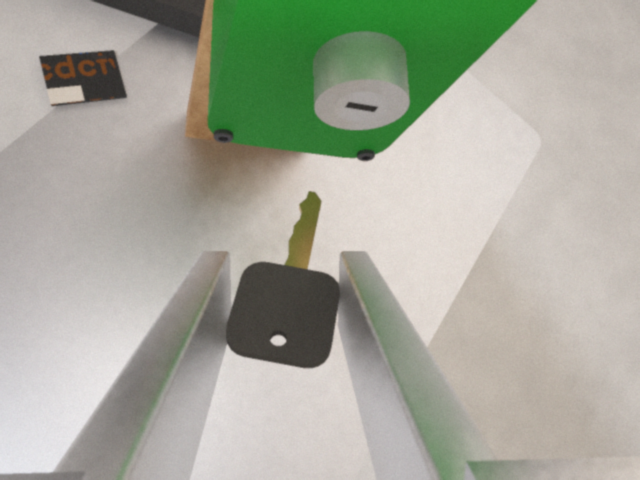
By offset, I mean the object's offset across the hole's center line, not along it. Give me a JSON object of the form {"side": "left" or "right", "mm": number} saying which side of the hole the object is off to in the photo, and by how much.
{"side": "left", "mm": 13.7}

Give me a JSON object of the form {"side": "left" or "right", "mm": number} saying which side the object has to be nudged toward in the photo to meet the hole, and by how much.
{"side": "right", "mm": 13.7}

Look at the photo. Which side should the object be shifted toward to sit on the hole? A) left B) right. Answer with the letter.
B

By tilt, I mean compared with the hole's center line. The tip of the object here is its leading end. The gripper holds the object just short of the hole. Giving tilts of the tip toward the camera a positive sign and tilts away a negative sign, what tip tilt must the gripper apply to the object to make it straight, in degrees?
+21°

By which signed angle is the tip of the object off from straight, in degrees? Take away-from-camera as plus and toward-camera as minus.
+21°

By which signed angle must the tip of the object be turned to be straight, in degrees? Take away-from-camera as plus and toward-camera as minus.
-21°

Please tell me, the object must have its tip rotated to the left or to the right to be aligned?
To the left.

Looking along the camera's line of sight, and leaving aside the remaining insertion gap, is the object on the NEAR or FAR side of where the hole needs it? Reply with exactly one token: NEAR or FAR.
FAR

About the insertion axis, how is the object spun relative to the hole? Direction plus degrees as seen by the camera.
CCW 15°

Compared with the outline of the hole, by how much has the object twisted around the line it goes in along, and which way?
Anticlockwise, 15°.

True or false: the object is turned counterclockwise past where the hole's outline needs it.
True
